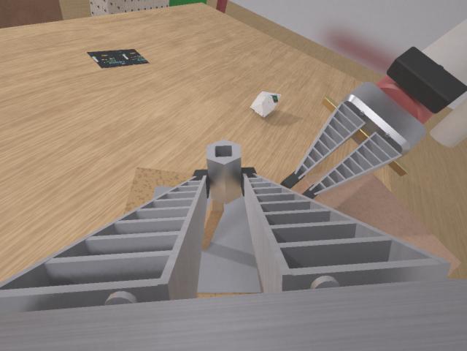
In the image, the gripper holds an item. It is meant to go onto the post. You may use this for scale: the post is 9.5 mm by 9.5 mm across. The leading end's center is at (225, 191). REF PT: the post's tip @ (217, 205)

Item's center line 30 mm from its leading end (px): (224, 158)
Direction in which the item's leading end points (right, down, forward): [-0.01, 0.72, 0.70]
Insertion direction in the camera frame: [-0.28, 0.65, 0.70]
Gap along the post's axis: 15.6 mm
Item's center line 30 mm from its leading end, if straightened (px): (237, 161)
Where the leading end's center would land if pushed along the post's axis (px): (220, 203)
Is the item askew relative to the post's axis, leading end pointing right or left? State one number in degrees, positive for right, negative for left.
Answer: 16.1
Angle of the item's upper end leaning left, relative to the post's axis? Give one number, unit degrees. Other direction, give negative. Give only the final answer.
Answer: 16.1
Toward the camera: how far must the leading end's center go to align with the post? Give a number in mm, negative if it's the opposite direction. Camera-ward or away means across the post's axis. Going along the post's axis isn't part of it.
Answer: 1.9
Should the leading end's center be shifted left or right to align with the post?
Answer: Left
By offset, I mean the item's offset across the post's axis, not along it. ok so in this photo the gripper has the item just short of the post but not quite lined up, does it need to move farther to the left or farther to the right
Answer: farther to the left
